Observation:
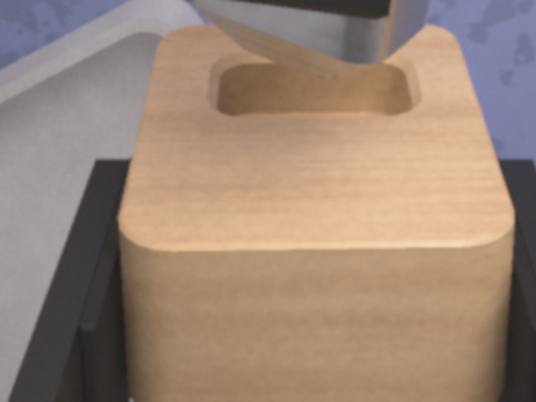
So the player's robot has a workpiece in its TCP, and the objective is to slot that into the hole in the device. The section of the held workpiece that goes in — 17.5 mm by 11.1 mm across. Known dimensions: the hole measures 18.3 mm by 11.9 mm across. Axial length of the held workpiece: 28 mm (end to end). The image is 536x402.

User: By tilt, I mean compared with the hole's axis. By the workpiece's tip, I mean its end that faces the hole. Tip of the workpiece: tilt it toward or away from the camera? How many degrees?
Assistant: Toward, 3.4°
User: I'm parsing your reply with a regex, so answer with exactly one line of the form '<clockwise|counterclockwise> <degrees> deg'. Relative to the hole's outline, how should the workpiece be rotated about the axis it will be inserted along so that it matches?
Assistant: counterclockwise 31.1 deg
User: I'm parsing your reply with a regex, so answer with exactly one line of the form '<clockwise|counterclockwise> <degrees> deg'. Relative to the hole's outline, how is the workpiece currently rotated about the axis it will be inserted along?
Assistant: clockwise 31.1 deg
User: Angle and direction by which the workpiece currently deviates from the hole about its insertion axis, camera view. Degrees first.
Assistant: 31.1° clockwise
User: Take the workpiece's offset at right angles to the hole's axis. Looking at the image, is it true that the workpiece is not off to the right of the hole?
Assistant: Yes
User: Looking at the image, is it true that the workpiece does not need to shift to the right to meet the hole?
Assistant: No
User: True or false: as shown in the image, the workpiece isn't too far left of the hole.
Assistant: False
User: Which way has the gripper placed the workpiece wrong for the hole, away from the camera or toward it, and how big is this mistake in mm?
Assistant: Toward the camera, 18.4 mm.
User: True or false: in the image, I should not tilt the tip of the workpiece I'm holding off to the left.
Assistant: True
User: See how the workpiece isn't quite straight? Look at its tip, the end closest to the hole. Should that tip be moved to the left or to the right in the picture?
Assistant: Right
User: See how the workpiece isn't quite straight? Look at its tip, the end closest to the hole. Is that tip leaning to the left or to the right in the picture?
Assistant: Left
